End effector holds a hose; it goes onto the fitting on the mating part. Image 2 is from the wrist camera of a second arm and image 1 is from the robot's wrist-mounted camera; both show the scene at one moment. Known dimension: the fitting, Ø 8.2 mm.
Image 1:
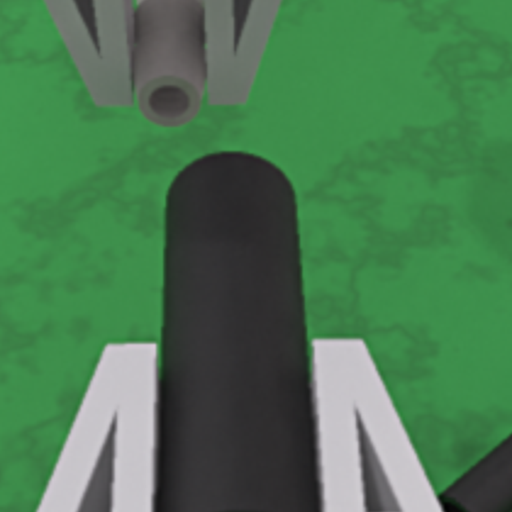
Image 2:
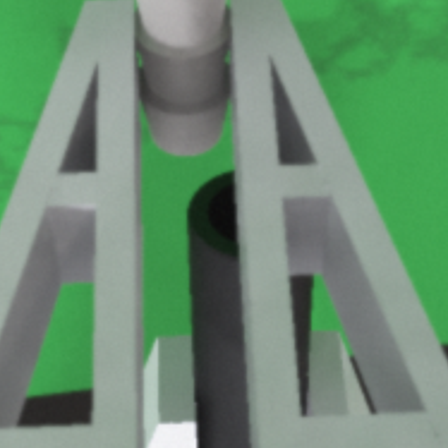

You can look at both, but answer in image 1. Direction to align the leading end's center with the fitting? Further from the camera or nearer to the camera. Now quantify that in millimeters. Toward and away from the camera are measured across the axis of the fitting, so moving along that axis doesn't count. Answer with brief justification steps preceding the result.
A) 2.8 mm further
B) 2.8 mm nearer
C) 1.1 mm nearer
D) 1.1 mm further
Image 1: leading end at (231, 204), fitting at (169, 101)
Image 2: leading end at (251, 211), fitting at (186, 128)
Let g be the gap along the axis, d the offset away from image 1's camera, and s the offset to the right in image 1
s ≈ 6.0 mm
In image 1 it looks 9.3 mm out along the axis: 0.62 g + 0.79 d - 0.03 s = 9.3
In image 2 it looks 8.2 mm out along the axis: 0.66 g - 0.75 d - 0.03 s = 8.2
Solving: g = 13.9 mm, d = 1.1 mm
Answer: C
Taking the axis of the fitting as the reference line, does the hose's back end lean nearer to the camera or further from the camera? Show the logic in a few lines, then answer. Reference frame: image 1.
If it were straight, the hose would be seen about 42° from end-on
It's seen about 36° from end-on
Its back end leans 42 - 36 = 6° nearer to the camera, so its leading end points further from the camera
Answer: Nearer
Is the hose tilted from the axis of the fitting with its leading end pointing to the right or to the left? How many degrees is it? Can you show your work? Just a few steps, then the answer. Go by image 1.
Leading end at (231, 204)
30 mm back along its center line: (236, 430)
If it were straight, that would be at (236, 455)
The difference has a component of 0.7 px to the left
At about 12.34 px/mm, that's 0.7 / 12.34 = 0.1 mm
Its back end leans asin(0.1 / 30) = 0° that way
Answer: 0°
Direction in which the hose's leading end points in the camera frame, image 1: [-0.03, -0.73, 0.68]
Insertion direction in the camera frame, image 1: [-0.03, -0.80, 0.60]
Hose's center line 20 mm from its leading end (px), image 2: (250, 341)
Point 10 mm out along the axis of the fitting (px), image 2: (188, 199)
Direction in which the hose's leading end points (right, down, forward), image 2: [-0.02, -0.73, -0.68]
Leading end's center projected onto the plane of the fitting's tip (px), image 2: (254, 115)
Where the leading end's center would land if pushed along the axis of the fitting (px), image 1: (229, 111)
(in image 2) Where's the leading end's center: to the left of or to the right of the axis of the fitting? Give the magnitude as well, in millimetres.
5.9 mm right
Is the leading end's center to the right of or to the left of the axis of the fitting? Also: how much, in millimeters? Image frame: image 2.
5.9 mm right
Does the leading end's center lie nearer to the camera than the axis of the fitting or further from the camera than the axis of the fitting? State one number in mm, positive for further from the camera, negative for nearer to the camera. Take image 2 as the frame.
1.5
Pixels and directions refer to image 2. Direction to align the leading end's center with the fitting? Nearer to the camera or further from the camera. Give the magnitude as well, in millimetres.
1.5 mm nearer
